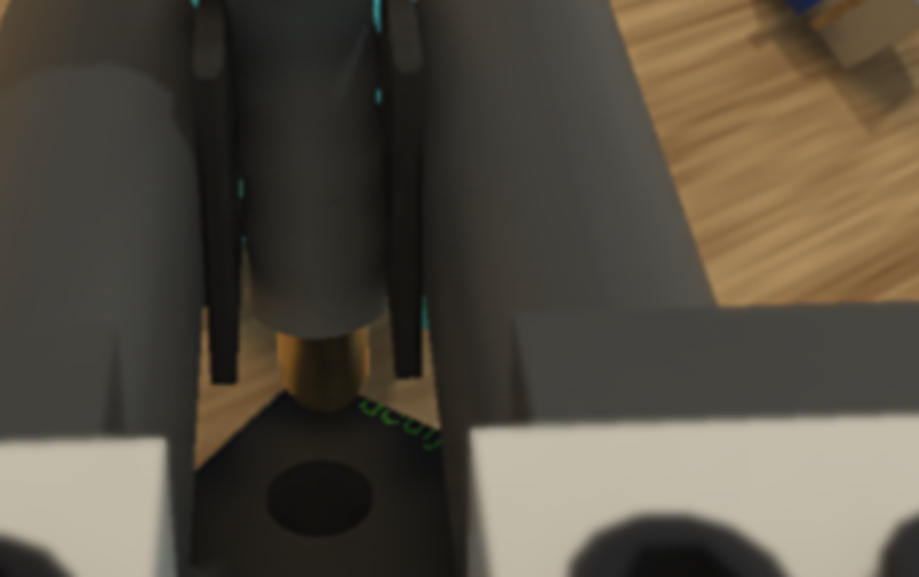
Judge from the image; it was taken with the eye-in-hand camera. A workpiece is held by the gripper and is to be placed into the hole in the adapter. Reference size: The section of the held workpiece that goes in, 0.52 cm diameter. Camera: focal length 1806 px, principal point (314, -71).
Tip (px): (325, 390)
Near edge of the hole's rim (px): (321, 537)
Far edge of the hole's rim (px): (318, 460)
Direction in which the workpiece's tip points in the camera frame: [0.05, 0.91, 0.40]
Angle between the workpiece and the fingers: 91.6°
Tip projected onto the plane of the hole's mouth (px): (326, 408)

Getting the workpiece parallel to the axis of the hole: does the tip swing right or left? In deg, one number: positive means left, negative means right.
1.1

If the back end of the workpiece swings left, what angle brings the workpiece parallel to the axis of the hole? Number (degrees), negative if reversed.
-1.1

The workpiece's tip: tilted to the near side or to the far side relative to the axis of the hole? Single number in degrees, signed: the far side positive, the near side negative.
-1.0

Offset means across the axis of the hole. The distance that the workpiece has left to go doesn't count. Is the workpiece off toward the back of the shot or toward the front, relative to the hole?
Toward the back

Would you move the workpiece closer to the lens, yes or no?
Yes
